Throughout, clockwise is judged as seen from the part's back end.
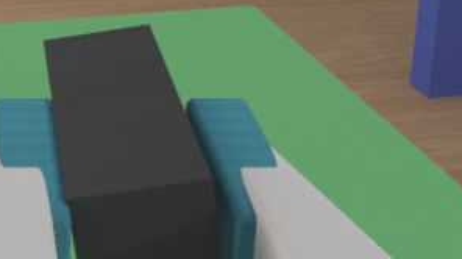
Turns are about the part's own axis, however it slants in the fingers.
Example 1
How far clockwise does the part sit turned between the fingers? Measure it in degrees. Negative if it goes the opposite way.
-10
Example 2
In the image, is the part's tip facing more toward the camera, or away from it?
away
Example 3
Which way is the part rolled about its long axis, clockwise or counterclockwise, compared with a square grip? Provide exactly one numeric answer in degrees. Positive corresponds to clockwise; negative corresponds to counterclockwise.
-10
